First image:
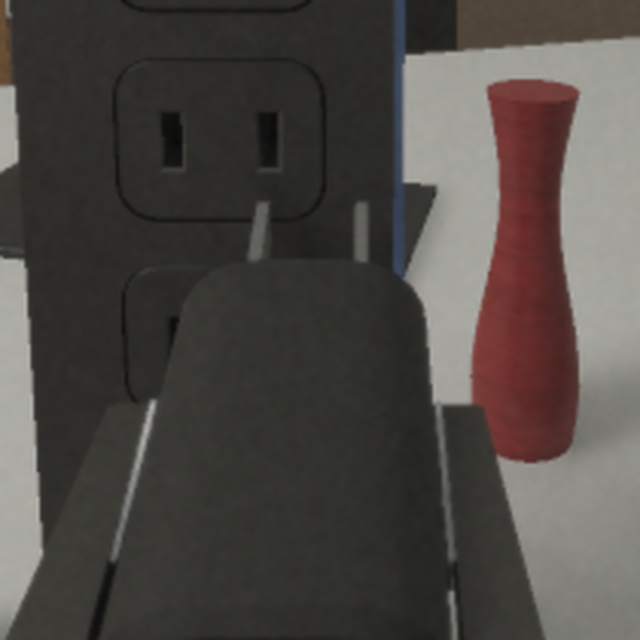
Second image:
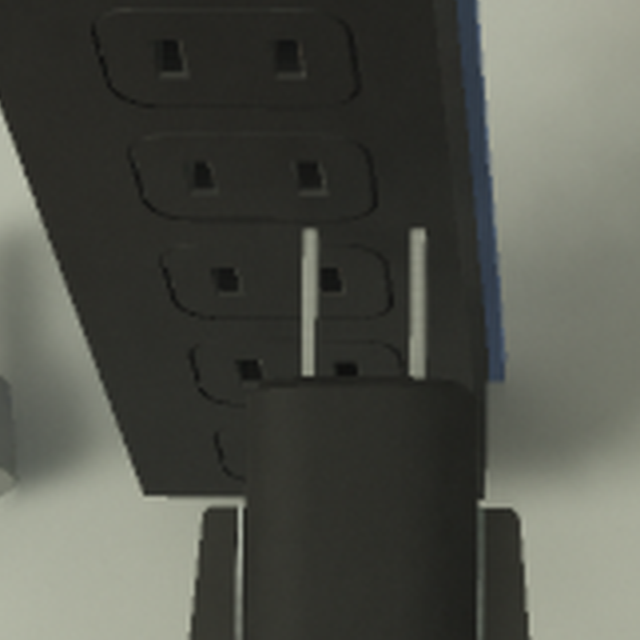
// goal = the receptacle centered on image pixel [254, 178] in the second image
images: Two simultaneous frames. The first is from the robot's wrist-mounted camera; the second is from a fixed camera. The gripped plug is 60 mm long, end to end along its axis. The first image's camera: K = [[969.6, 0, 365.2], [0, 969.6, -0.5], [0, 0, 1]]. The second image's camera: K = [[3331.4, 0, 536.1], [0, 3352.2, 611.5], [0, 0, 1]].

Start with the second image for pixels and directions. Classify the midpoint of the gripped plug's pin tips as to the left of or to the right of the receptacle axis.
Right

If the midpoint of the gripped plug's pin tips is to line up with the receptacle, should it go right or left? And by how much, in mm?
Left, 13.2 mm

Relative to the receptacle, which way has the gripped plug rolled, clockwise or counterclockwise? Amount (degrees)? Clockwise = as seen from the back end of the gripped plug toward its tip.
0.0°

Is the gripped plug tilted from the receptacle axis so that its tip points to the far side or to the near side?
Near side

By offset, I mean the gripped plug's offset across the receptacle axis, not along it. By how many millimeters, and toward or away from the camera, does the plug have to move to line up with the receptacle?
8.8 mm toward the camera.

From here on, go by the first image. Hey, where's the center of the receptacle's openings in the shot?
(220, 141)

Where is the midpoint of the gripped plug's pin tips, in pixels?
(313, 221)

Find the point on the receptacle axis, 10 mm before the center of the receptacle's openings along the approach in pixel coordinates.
(207, 167)

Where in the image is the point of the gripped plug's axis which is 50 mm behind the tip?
(283, 584)

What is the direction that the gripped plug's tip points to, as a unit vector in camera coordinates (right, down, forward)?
[0.00, -0.40, 0.92]

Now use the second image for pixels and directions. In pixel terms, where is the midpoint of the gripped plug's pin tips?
(366, 232)

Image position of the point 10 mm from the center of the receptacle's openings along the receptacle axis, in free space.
(251, 258)

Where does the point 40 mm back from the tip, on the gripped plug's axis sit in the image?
(361, 571)

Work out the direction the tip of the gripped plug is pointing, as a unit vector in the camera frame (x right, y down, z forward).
[0.01, -1.00, 0.09]

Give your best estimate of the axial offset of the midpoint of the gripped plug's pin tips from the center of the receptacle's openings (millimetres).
1.8 mm

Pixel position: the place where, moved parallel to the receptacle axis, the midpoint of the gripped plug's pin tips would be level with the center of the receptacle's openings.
(366, 218)

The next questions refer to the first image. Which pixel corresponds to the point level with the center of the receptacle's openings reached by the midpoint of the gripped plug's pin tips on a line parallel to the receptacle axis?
(313, 215)

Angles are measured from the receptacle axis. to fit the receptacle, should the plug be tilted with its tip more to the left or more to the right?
right

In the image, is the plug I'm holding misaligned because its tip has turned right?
No

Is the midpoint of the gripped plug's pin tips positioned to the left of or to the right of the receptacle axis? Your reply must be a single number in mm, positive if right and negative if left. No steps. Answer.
14.6

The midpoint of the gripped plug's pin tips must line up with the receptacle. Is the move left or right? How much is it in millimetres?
Left, 14.6 mm
